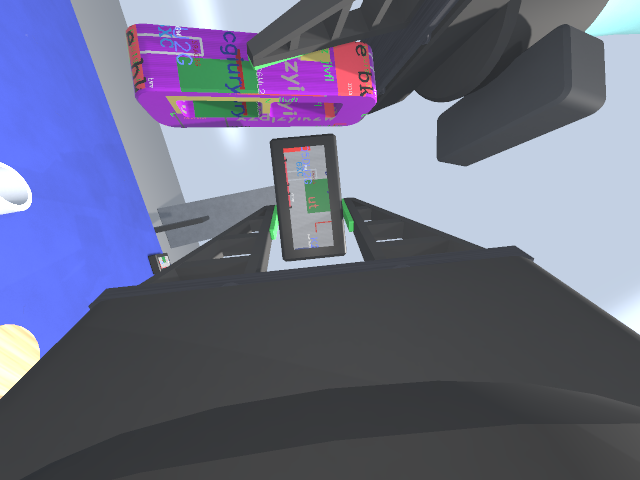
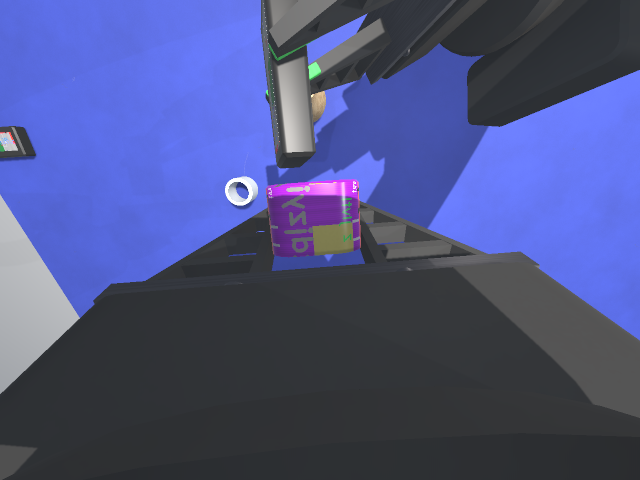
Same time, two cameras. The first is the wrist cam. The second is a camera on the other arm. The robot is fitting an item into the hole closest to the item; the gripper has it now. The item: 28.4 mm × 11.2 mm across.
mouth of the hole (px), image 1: (306, 110)
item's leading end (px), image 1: (302, 139)
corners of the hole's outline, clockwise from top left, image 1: (270, 101), (344, 103), (335, 117), (269, 117)
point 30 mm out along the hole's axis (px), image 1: (314, 184)
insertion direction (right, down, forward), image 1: [-0.12, -0.99, -0.05]
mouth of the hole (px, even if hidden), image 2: (317, 185)
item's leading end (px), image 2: (294, 163)
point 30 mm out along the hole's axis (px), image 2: (311, 98)
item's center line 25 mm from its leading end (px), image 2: (286, 90)
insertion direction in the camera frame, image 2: [0.07, 0.98, 0.20]
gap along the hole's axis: 9 mm
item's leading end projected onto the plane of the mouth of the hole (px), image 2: (296, 186)
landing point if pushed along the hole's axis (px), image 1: (300, 119)
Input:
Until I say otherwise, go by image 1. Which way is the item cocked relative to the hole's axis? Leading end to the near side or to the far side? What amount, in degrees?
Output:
near side, 1 deg
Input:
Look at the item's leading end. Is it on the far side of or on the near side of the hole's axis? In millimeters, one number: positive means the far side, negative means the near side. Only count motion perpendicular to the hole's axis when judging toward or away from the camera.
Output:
8
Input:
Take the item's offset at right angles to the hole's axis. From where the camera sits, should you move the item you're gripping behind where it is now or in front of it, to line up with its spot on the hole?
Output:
In front
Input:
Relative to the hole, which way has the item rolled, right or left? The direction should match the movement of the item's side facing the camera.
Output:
left
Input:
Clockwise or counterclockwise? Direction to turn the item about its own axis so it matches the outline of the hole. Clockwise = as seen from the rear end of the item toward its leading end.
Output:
clockwise
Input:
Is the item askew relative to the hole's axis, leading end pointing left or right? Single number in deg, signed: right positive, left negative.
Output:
1
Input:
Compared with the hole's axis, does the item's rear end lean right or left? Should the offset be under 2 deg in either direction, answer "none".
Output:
none
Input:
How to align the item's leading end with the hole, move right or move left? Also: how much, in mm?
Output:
right, 3 mm
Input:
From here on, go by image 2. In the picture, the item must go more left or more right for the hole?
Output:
More right
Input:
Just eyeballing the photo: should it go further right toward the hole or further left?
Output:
It should go further right.
